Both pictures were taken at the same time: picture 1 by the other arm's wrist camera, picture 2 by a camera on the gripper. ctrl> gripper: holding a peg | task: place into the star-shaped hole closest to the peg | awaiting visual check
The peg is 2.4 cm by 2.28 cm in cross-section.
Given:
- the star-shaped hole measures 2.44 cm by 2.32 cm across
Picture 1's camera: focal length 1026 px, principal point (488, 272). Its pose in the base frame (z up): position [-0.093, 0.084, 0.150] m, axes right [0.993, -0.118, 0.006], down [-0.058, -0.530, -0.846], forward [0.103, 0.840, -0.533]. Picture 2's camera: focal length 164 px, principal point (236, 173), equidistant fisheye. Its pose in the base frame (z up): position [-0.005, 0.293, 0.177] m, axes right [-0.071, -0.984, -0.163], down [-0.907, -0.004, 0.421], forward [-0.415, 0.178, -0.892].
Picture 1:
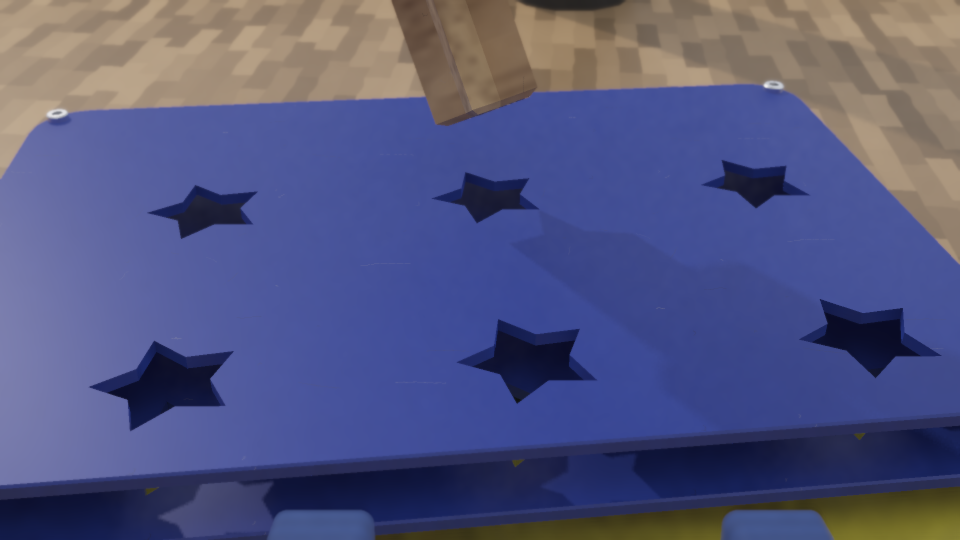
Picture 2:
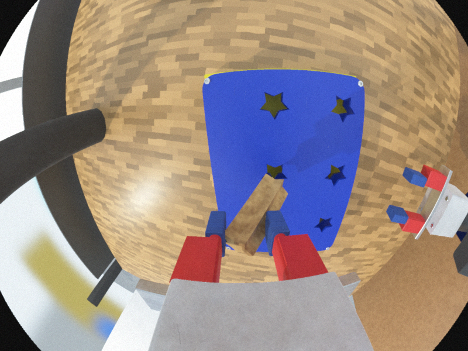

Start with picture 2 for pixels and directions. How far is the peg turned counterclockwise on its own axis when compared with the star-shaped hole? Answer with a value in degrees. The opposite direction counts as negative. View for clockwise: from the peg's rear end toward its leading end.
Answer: -4
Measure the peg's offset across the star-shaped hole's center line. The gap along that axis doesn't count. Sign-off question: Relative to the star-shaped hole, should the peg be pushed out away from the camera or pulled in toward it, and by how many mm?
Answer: Out away from the camera, 1 mm
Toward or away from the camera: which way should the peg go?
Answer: Away from the camera
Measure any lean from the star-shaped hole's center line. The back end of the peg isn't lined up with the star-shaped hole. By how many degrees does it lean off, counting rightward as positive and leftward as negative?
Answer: -27°
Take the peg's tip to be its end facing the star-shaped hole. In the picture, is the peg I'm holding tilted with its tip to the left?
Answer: No
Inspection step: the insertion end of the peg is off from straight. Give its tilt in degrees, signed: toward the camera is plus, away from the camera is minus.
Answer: 16°
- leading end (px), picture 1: (493, 109)
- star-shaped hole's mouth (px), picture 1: (488, 195)
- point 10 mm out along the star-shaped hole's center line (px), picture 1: (488, 155)
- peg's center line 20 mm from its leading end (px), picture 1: (461, 19)
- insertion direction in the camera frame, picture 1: [-0.01, 0.85, 0.53]
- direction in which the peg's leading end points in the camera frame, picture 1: [0.34, 0.93, 0.13]
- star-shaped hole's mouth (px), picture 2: (274, 174)
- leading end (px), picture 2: (275, 184)
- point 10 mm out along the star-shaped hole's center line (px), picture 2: (275, 179)
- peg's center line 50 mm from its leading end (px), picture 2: (242, 236)
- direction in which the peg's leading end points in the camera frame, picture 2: [0.54, -0.62, 0.57]
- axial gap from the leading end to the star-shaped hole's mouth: 20 mm
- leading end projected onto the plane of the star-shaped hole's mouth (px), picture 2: (274, 173)
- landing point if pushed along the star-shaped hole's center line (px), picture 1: (492, 194)
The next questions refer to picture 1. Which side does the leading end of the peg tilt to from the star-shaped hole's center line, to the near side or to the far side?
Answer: near side
